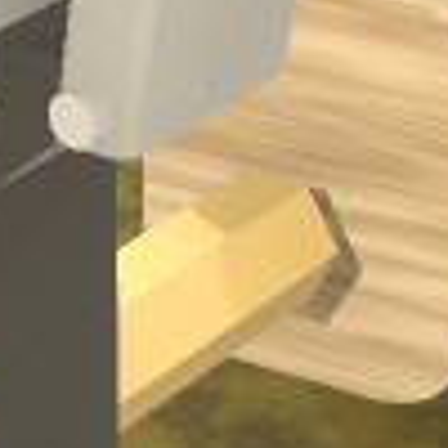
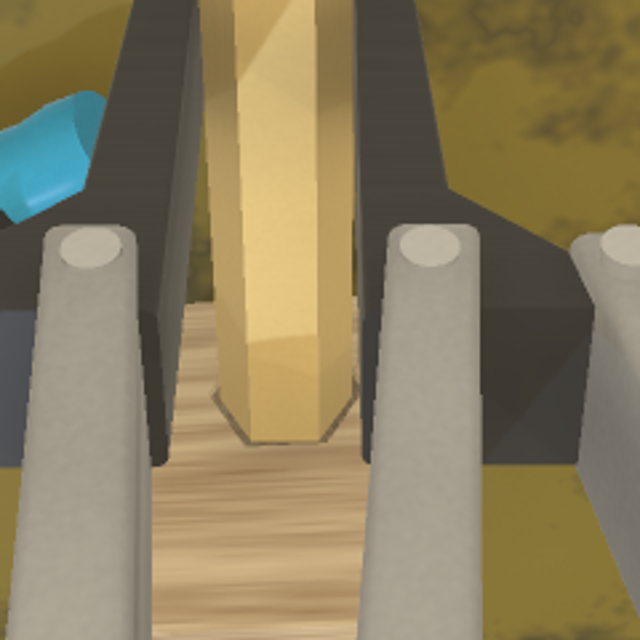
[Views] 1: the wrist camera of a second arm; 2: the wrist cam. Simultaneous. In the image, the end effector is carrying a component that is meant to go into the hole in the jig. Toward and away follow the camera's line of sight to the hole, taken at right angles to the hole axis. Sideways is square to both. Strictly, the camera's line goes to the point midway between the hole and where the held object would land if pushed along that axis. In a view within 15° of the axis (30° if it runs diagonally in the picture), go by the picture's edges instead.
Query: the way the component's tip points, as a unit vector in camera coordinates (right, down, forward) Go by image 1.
[0.55, -0.38, 0.75]
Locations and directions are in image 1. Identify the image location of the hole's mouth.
(287, 251)
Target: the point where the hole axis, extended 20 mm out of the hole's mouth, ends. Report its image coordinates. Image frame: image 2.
(273, 269)
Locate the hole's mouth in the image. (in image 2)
(287, 389)
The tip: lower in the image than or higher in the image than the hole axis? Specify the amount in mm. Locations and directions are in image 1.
Higher, 2 mm
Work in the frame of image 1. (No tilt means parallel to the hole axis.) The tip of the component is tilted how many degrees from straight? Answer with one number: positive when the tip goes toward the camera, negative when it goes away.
+4.4°
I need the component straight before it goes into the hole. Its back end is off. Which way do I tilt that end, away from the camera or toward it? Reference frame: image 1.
Toward the camera.
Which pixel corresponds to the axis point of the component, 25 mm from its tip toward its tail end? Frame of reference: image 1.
(137, 328)
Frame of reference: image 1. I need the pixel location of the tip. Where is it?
(284, 230)
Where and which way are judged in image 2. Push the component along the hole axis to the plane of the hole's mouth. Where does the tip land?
(286, 407)
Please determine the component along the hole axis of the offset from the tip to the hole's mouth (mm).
1 mm
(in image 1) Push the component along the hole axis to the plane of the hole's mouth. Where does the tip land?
(287, 228)
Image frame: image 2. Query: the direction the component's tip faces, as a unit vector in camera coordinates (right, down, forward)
[0.00, 0.83, 0.56]
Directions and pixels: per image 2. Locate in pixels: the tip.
(285, 403)
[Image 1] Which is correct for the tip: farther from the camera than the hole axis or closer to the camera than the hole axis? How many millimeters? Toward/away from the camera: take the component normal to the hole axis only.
Closer, 2 mm
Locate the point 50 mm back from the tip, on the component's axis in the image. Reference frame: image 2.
(277, 55)
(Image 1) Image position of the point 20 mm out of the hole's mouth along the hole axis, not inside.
(181, 323)
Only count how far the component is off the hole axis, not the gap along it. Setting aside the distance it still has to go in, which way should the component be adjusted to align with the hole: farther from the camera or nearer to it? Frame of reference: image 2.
Farther
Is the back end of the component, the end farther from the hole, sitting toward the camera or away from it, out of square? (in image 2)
Away from it
